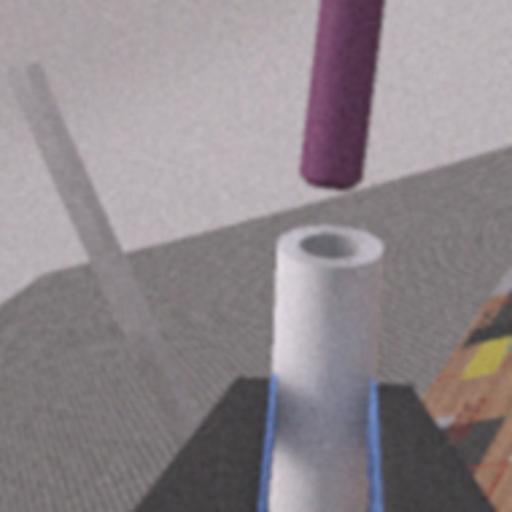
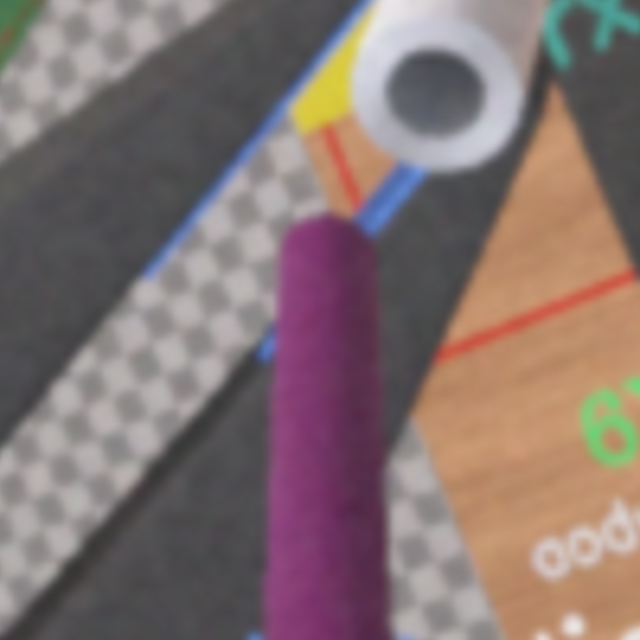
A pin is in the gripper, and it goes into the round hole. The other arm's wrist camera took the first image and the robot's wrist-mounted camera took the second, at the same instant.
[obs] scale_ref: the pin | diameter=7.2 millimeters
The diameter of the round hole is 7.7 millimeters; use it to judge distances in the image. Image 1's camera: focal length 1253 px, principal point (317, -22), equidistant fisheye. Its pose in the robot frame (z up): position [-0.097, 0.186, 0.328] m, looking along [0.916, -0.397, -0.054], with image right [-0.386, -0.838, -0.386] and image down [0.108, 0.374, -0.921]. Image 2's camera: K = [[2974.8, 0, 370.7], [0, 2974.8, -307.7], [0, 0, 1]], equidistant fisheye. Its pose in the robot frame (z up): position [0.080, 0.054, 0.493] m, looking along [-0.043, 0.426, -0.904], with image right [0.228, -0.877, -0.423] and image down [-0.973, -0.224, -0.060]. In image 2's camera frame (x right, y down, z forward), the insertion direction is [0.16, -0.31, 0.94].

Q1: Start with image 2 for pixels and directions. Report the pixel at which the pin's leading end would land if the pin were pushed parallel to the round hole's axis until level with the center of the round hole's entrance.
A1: (353, 180)
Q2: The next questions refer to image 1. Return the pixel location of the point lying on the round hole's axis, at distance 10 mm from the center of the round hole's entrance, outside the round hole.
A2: (334, 168)
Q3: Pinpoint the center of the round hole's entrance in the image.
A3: (330, 245)
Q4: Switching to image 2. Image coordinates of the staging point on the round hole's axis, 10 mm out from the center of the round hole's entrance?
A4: (415, 153)
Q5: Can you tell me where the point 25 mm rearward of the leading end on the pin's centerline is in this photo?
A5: (328, 397)
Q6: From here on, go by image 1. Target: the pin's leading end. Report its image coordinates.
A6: (329, 186)
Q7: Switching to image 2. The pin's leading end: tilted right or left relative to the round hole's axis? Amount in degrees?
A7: 8 degrees left
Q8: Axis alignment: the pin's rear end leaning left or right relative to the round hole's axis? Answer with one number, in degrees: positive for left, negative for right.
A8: -8
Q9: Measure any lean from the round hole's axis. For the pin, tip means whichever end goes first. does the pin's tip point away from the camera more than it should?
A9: yes
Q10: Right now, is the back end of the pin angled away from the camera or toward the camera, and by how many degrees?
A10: Toward the camera, 10 degrees
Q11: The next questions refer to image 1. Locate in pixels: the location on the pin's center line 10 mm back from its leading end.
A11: (340, 97)
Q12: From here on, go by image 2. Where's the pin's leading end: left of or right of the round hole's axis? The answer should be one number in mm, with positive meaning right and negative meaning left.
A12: -4
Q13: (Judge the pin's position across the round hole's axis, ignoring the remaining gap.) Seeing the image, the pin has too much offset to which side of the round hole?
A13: The left
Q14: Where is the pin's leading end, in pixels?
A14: (327, 252)
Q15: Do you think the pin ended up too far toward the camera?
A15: No
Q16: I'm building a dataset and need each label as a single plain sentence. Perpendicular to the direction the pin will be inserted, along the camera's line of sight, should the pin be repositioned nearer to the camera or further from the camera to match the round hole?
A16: It should be repositioned nearer to the camera.
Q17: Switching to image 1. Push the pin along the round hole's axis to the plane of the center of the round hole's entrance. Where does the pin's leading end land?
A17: (324, 280)
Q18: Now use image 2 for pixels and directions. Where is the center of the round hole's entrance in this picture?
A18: (435, 93)
